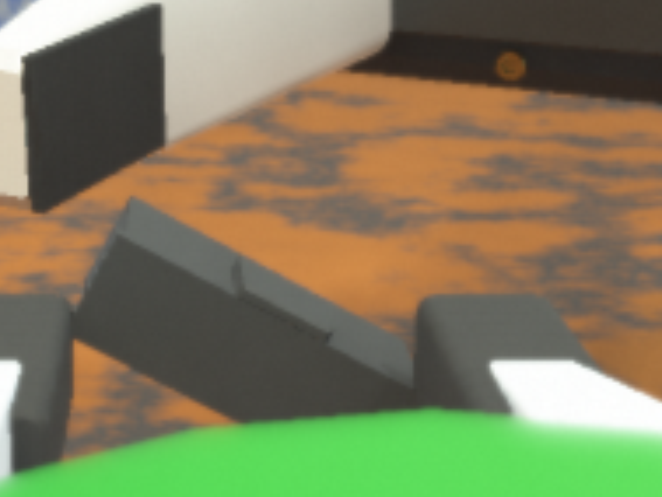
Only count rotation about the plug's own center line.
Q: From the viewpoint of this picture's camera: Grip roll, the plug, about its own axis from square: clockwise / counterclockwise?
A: clockwise
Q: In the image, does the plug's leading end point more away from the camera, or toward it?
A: away
